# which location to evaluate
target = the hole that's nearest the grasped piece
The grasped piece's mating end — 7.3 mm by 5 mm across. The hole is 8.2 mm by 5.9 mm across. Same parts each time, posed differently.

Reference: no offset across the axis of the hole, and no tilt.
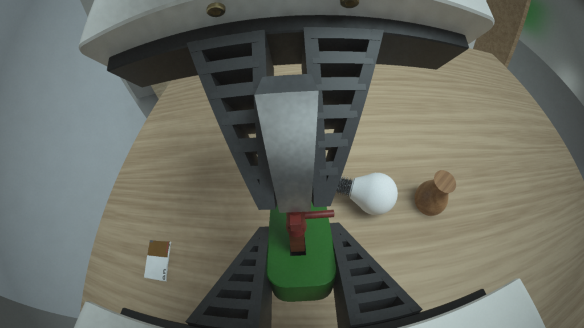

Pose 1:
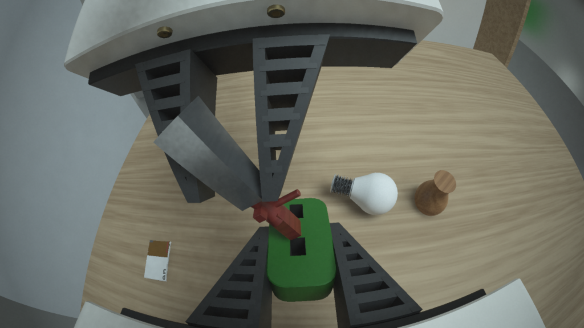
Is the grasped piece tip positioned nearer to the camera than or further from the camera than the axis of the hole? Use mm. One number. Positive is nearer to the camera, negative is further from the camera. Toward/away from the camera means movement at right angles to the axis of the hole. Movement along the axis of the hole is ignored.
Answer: -5.4

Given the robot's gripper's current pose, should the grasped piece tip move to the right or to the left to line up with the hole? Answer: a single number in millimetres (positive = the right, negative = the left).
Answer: 0.2

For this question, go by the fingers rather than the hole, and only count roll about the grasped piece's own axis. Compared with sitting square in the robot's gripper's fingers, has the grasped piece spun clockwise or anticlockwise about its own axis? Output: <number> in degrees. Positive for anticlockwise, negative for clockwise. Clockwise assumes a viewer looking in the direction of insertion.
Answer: 0.0
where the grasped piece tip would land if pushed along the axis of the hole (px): x=296, y=235
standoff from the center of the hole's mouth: 2.7 mm
